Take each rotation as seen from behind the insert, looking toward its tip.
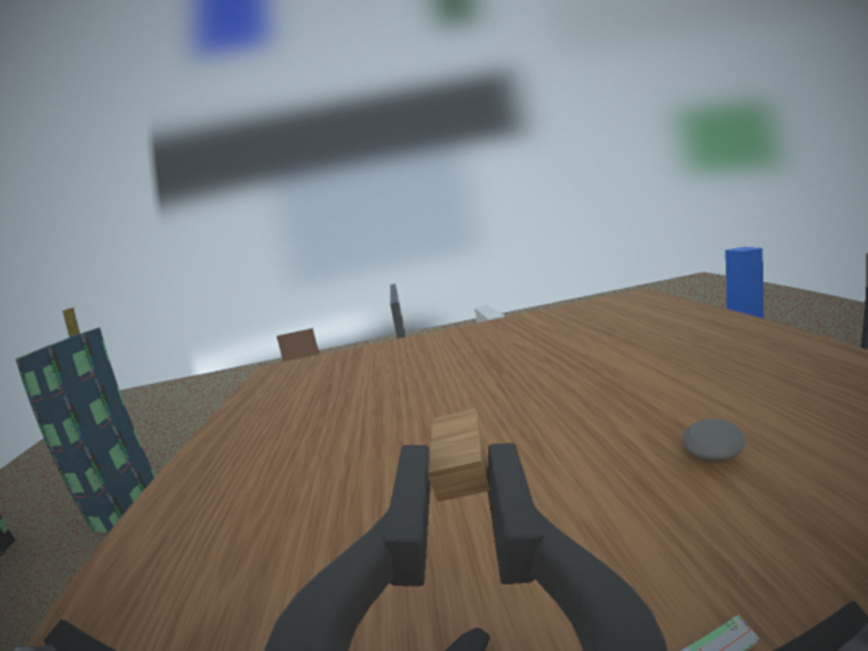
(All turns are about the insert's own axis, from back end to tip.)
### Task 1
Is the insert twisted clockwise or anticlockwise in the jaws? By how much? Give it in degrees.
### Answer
Anticlockwise, 15 deg
